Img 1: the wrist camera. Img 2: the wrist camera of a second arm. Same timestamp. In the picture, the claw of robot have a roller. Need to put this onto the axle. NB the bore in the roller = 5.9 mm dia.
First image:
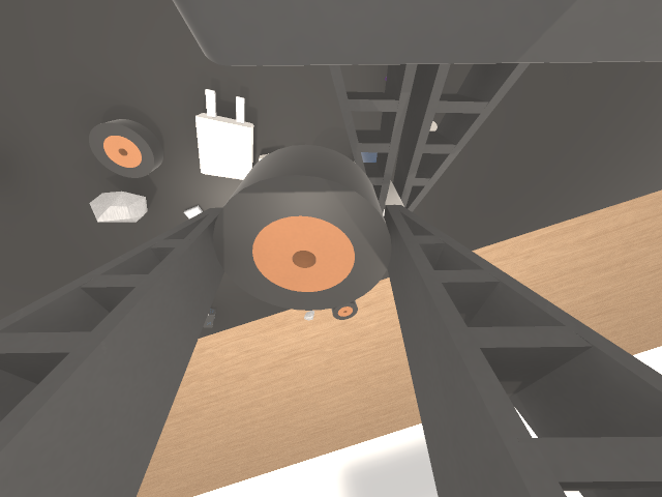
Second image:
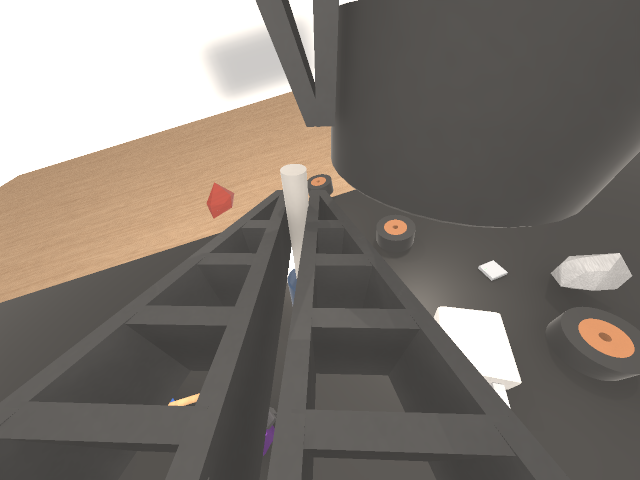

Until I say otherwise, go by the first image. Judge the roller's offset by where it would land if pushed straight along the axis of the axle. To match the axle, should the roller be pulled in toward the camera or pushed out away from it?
Pushed out
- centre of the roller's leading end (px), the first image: [309, 215]
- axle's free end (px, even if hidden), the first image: [398, 215]
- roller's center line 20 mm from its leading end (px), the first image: [304, 258]
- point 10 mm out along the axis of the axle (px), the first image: [407, 233]
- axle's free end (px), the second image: [293, 169]
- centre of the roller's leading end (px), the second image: [439, 160]
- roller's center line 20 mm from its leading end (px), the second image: [494, 10]
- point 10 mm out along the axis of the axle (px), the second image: [287, 115]
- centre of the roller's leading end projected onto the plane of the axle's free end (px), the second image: [435, 170]
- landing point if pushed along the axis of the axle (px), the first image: [310, 211]
